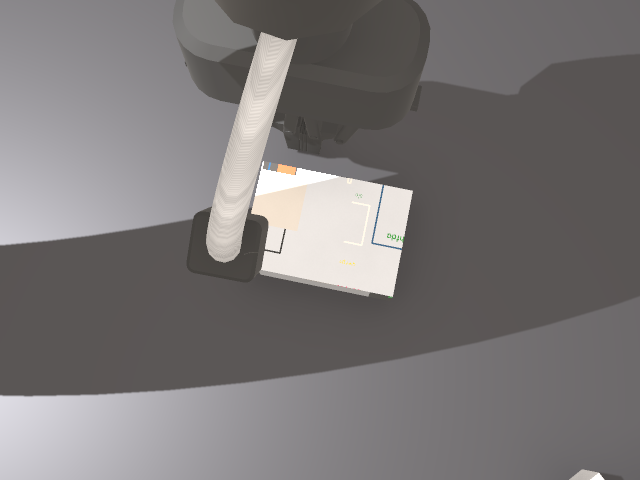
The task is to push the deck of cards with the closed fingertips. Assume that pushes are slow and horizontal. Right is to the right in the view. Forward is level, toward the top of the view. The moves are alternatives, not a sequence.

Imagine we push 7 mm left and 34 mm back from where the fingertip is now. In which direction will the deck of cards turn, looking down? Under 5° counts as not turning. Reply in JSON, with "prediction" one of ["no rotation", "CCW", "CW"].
{"prediction": "CCW"}

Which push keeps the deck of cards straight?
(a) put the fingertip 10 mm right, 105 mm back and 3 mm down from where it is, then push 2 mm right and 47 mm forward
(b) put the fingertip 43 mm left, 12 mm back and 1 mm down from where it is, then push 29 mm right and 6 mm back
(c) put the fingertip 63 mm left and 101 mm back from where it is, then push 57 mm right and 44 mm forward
(a)

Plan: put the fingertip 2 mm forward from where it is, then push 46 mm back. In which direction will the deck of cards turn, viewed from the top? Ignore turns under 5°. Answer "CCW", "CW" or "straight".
CCW

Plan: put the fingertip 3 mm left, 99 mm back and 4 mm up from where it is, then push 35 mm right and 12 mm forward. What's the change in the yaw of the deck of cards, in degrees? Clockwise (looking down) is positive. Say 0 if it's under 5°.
-14

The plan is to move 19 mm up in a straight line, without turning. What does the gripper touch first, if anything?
Nothing

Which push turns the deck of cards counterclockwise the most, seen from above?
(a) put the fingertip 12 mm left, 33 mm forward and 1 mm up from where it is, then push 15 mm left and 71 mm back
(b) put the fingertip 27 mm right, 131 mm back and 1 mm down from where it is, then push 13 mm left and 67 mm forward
(a)
